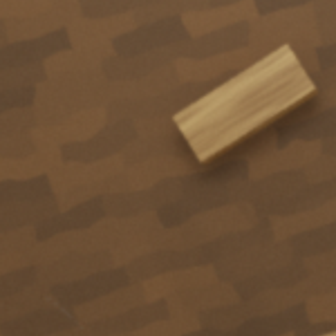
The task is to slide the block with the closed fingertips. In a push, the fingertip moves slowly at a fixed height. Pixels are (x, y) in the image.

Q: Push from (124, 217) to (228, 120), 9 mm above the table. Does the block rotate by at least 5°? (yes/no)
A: no
